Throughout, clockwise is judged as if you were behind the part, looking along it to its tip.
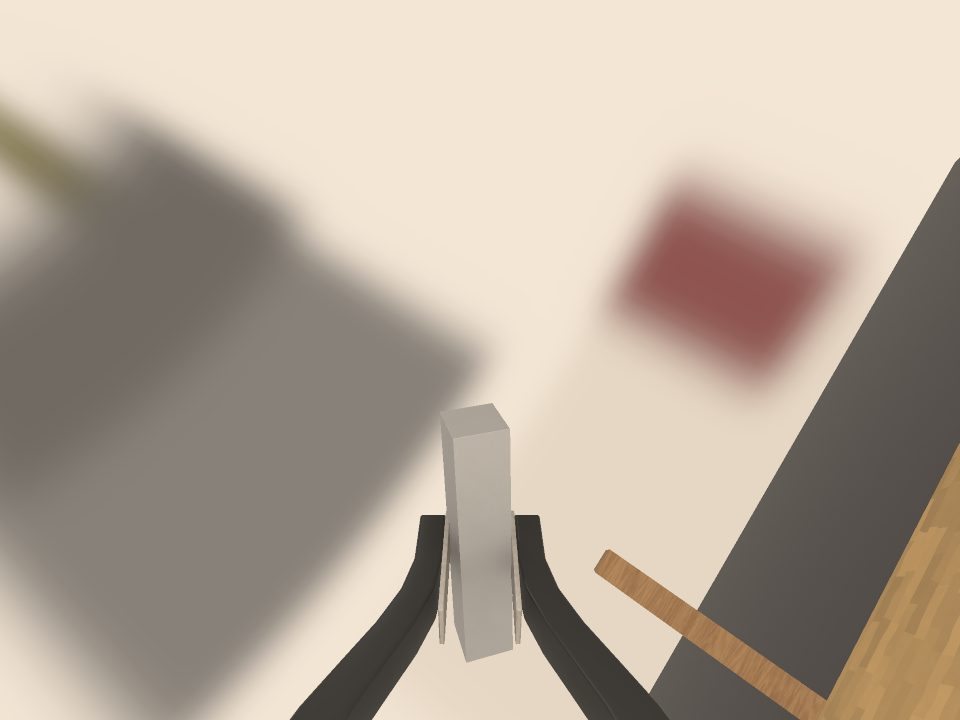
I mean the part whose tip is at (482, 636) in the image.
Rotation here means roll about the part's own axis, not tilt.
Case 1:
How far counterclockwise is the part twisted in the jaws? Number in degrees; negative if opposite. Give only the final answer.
+16

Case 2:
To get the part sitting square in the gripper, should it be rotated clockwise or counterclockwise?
Clockwise
